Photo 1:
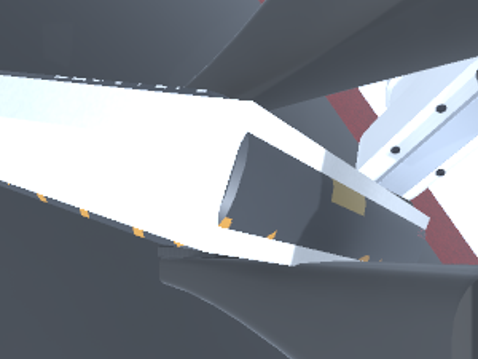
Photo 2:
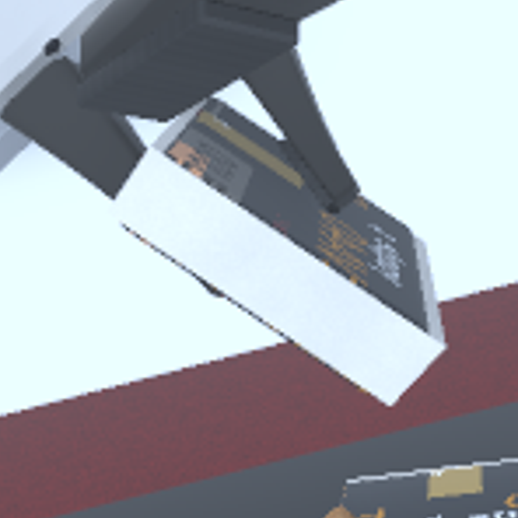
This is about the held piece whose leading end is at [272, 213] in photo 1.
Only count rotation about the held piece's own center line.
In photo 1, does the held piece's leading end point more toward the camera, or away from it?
away
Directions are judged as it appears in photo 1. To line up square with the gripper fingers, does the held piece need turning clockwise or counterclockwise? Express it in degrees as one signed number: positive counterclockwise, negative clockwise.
17
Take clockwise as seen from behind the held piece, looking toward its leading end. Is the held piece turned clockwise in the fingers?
yes
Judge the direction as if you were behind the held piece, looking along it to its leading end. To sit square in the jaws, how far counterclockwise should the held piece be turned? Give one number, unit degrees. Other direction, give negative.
17
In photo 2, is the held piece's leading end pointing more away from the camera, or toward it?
toward
